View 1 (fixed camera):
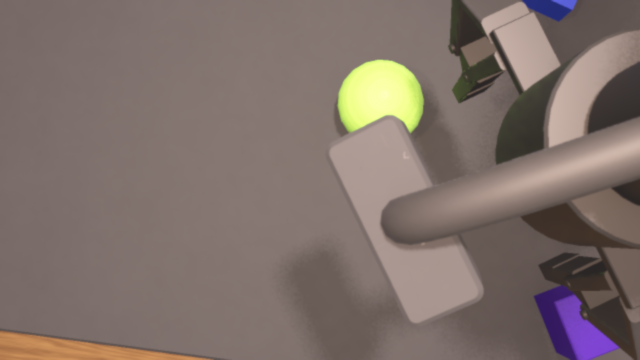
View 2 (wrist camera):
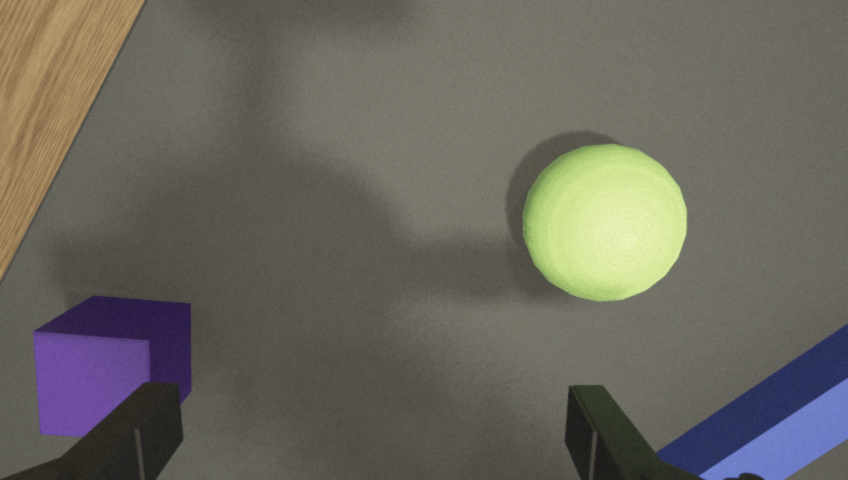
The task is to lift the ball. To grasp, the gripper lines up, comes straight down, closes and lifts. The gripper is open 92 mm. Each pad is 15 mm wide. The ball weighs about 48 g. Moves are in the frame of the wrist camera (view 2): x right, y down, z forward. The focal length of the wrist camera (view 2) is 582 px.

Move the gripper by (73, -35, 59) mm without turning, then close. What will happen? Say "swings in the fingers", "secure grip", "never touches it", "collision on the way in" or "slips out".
secure grip

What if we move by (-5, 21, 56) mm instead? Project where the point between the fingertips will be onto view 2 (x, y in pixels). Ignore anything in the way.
(375, 424)

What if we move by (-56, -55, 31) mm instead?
(191, 193)

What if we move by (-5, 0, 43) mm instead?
(370, 372)

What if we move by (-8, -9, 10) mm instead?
(348, 365)
